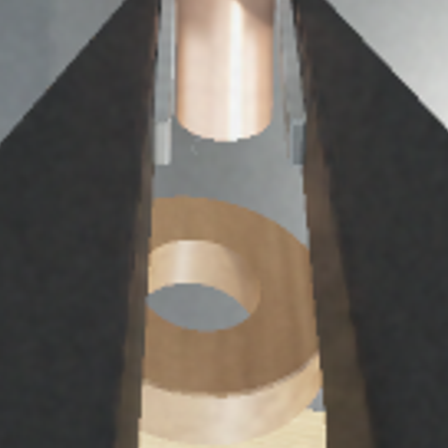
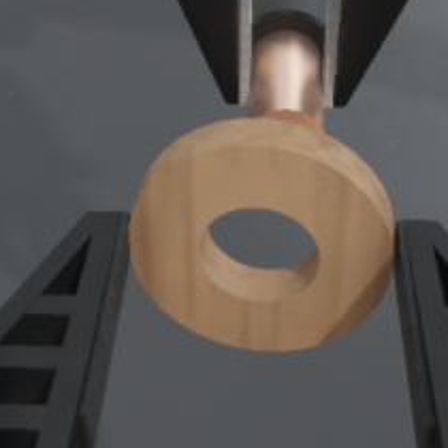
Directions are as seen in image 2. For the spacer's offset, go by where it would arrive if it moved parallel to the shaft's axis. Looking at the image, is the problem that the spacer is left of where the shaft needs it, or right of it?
It's left of it.
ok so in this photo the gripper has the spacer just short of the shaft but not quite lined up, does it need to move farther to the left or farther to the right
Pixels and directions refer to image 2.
farther to the right
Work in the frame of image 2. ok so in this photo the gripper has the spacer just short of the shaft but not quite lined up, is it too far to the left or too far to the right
too far to the left
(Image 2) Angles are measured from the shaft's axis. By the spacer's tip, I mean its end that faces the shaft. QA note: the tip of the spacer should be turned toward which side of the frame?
Left
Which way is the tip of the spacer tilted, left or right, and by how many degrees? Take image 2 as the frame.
Right, 6 degrees
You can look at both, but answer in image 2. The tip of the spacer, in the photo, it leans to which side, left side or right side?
right
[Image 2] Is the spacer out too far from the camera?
No
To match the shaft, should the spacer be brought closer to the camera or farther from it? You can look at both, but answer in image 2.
Farther
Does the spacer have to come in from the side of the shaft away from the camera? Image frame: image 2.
No
